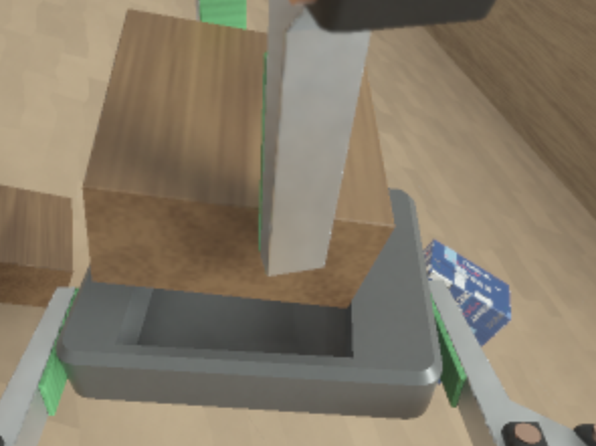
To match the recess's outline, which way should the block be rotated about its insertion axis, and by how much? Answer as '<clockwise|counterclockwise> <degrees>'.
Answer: clockwise 6

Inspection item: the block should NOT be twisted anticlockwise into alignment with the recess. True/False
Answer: True

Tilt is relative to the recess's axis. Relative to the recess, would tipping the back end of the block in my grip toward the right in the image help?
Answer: No

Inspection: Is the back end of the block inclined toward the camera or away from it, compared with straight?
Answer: The back end is inclined 10° toward the camera.

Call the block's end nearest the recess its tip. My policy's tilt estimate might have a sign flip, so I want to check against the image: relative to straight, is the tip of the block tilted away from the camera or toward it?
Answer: The tip is tilted away from the camera.

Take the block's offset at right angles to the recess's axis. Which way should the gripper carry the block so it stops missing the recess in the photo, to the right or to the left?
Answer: It should carry it to the right.

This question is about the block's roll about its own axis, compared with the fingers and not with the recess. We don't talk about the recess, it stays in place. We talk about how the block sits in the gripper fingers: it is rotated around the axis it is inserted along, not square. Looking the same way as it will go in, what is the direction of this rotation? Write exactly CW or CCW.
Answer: CW
